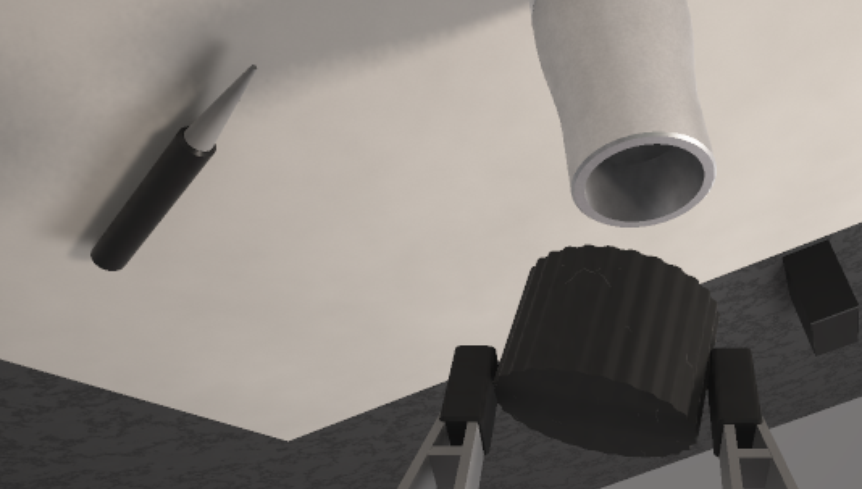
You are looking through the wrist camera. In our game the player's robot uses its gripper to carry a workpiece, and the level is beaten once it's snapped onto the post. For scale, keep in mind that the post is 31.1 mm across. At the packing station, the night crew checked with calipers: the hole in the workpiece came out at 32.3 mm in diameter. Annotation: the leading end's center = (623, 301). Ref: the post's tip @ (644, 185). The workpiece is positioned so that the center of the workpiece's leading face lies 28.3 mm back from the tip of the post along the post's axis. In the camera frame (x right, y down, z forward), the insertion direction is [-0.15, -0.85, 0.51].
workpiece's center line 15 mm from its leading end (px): (604, 372)
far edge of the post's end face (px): (650, 225)
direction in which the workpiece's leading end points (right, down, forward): [0.22, -0.84, 0.50]
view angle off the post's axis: 52 degrees
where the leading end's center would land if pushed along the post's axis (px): (602, 184)

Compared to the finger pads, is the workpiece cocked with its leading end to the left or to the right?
right

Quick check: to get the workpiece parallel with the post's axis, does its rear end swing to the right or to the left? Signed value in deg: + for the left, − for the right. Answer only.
-21

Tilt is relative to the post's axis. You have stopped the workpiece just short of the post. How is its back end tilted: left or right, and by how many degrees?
Left, 21°

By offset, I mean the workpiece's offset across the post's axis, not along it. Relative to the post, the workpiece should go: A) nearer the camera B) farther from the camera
B

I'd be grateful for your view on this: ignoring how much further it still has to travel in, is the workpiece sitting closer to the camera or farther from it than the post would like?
closer
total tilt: 21 degrees
